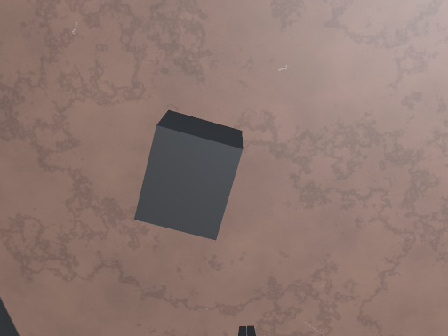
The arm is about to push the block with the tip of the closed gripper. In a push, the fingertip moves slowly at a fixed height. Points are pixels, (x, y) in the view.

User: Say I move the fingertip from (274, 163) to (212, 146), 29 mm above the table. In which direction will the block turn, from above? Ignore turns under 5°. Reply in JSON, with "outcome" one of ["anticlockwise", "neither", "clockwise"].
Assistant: {"outcome": "anticlockwise"}
